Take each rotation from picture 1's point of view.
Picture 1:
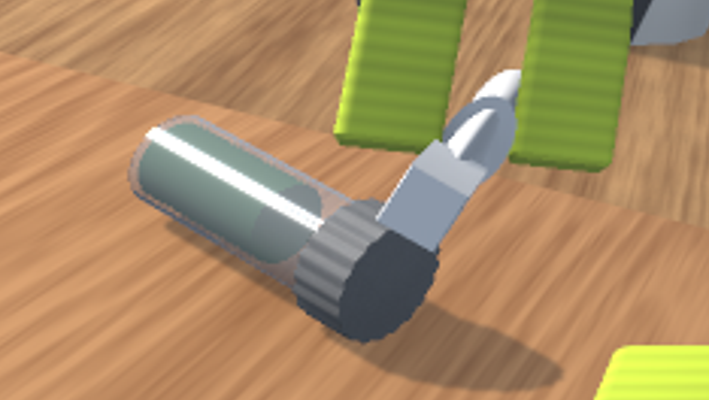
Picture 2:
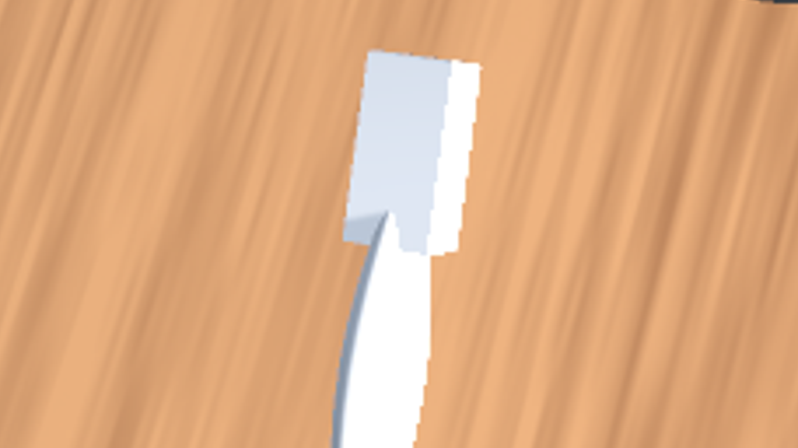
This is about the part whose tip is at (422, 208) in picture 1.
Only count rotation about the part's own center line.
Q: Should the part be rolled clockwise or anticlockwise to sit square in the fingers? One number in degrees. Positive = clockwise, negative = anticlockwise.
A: -22
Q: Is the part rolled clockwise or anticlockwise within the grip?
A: Clockwise
